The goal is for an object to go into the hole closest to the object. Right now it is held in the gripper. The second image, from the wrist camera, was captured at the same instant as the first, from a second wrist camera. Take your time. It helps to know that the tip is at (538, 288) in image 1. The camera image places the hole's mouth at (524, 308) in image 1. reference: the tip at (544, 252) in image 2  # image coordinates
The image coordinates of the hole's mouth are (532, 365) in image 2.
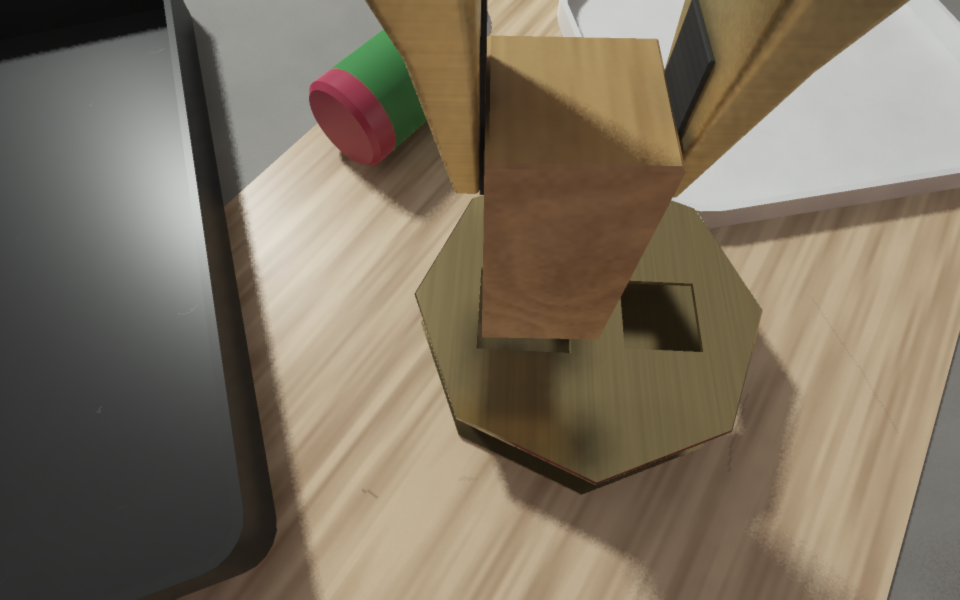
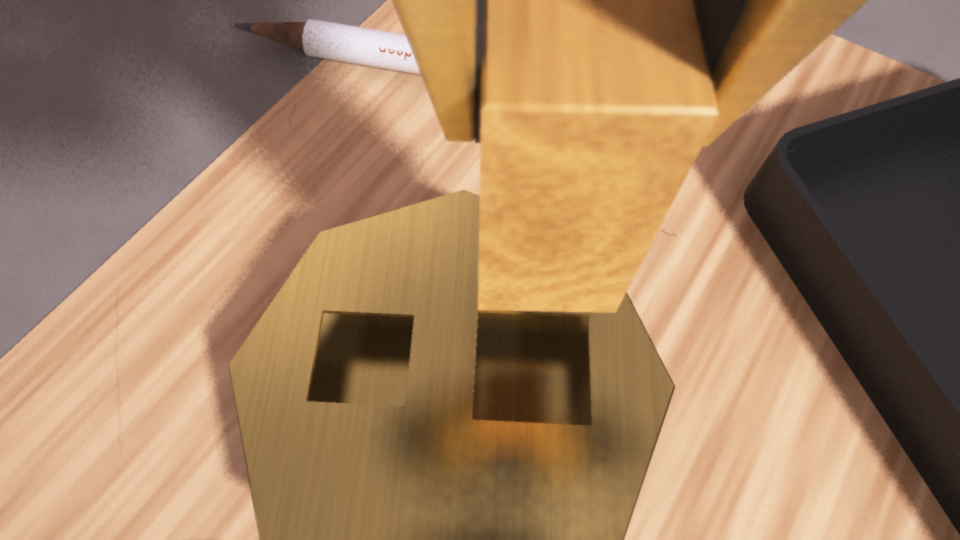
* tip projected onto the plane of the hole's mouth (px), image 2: (530, 319)
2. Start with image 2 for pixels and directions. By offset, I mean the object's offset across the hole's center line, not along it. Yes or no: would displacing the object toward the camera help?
Yes
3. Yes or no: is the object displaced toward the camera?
No
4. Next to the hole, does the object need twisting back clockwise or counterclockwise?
clockwise
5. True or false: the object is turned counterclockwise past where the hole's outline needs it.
True
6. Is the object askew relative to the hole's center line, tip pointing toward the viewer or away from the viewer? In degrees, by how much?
0°
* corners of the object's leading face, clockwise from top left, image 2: (483, 199), (602, 201), (611, 311), (481, 308)
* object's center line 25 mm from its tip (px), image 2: (561, 171)
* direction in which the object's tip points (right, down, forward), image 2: [-0.01, 0.46, 0.89]
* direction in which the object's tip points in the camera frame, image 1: [-0.01, 0.46, 0.89]
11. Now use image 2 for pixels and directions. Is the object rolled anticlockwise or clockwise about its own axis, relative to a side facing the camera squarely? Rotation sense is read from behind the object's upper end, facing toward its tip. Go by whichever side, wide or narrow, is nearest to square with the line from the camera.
anticlockwise
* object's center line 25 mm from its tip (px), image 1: (552, 220)
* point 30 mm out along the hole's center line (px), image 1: (534, 250)
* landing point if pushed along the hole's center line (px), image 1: (526, 344)
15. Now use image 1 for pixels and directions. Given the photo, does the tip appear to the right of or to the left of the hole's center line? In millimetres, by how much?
2.4 mm right
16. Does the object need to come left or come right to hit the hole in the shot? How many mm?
Left, 2.4 mm
